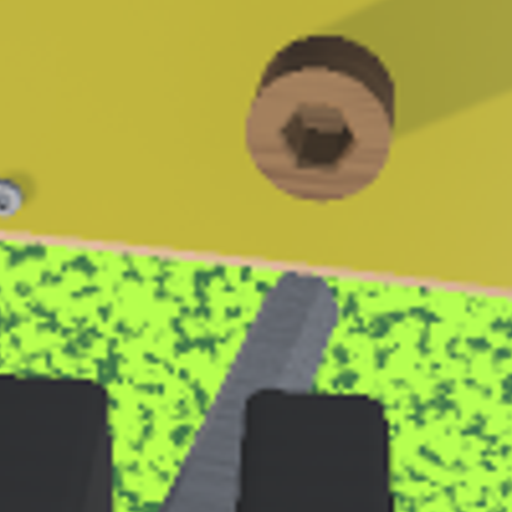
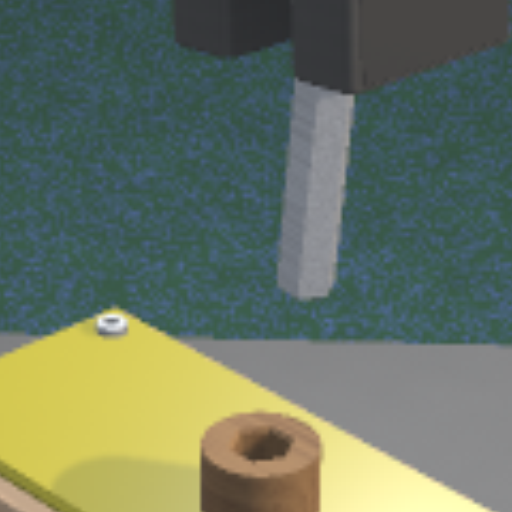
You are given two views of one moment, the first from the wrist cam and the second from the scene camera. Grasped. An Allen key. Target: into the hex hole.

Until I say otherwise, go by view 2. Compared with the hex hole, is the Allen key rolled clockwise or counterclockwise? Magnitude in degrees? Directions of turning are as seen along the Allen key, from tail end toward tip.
0.6° counterclockwise

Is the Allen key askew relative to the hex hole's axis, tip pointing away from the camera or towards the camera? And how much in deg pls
5.5° away

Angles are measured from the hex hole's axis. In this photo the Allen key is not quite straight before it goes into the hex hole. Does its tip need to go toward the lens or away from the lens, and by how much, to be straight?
Toward the lens, 5.5°

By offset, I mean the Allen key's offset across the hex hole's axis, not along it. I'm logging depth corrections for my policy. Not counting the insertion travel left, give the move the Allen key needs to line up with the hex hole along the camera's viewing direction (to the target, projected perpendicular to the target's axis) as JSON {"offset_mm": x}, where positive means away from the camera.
{"offset_mm": -6.6}

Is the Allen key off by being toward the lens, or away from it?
Away from the lens, 6.6 mm.

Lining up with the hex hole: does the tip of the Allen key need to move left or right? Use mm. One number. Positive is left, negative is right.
4.9

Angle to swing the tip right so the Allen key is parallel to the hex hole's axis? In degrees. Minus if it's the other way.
3.5

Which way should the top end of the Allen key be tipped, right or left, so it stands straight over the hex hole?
It should be tipped left.
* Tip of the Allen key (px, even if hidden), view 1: [303, 301]
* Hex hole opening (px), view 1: [317, 136]
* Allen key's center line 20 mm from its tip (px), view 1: [249, 423]
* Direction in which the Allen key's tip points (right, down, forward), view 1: [0.25, -0.52, 0.81]
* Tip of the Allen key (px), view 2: [305, 286]
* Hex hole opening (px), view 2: [261, 443]
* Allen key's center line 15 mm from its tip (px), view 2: [315, 180]
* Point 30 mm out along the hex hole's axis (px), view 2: [264, 224]
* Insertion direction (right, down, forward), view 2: [-0.08, 0.85, 0.53]
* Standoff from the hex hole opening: 18.6 mm
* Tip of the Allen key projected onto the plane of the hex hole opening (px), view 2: [301, 416]
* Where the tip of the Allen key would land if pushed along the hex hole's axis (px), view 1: [323, 208]
